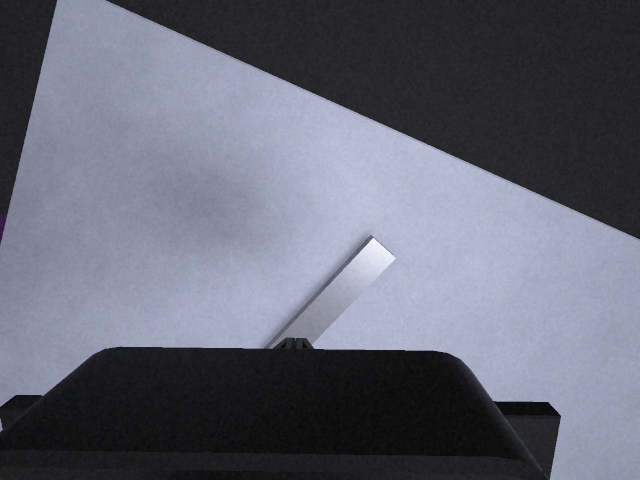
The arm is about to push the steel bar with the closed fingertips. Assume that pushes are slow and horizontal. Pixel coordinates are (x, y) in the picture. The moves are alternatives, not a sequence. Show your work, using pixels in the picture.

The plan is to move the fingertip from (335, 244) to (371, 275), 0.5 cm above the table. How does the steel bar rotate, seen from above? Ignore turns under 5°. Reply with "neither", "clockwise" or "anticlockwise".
Center of mass: (321, 310)
Looking along the push, its line passes 5.8 cm left of the center of mass.
Pushing on the left turns it clockwise.
Answer: clockwise

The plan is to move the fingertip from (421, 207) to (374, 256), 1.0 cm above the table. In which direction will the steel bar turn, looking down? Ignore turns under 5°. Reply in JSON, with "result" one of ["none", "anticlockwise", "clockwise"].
Center of mass: (321, 310)
The line of the push goes through the center of mass.
That leaves almost no lever to turn it.
Answer: {"result": "none"}

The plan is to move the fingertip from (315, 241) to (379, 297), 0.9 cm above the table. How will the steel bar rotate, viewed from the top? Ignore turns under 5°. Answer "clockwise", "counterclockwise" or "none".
Center of mass: (321, 310)
Looking along the push, its line passes 4.8 cm left of the center of mass.
Pushing on the left turns it clockwise.
Answer: clockwise

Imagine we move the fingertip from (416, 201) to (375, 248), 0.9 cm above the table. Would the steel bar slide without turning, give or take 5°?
Center of mass: (321, 310)
The line of the push goes through the center of mass.
That leaves almost no lever to turn it.
Answer: Yes

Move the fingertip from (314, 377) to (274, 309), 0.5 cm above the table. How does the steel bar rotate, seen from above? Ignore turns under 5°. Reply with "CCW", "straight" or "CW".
Center of mass: (321, 310)
Looking along the push, its line passes 4.1 cm left of the center of mass.
Pushing on the left turns it clockwise.
Answer: CW

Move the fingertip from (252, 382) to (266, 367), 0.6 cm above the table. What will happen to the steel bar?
Center of mass: (321, 310)
The line of the push goes through the center of mass.
That leaves almost no lever to turn it.
Answer: It slides along with almost no turn.
